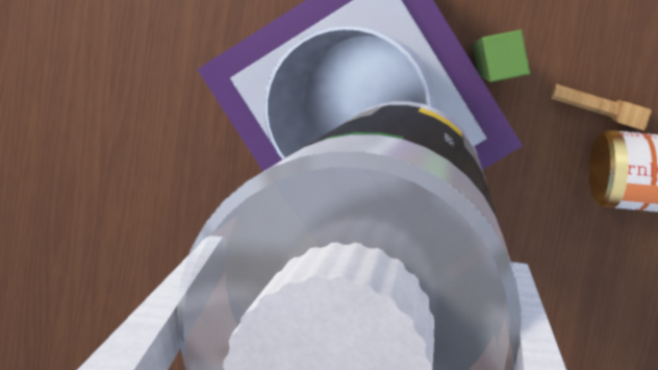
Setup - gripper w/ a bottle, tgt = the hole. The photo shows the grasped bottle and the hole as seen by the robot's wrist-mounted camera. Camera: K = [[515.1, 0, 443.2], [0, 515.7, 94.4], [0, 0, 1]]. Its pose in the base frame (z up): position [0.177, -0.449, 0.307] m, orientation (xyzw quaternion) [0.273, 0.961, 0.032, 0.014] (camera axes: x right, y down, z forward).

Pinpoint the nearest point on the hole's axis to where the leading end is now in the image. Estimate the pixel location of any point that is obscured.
[345, 110]
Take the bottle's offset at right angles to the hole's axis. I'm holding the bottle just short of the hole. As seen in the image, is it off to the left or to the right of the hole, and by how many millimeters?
To the right, 18.9 mm
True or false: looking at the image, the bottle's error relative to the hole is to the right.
True
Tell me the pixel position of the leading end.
[402, 179]
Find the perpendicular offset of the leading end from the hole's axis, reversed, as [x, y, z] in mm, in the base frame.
[3.9, -29.7, 0.0]
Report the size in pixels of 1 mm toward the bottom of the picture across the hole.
3.0
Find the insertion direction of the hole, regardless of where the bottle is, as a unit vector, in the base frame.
[0.00, 0.00, -1.00]
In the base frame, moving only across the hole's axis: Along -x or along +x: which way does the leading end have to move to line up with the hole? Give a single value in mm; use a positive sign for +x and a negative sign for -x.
3.9
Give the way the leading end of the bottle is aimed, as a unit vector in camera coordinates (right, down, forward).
[0.01, -0.07, 1.00]
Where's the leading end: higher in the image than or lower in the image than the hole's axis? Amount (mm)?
lower, 23.2 mm
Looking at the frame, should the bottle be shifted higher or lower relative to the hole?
Higher
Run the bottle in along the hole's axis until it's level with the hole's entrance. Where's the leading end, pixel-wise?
[403, 177]
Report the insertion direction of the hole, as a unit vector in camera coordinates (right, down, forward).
[0.01, -0.07, 1.00]
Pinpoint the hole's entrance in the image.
[347, 109]
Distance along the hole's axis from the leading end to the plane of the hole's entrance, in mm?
Can't tell exactly from nearly end-on: probably 0 to 18 mm. A side view would help.
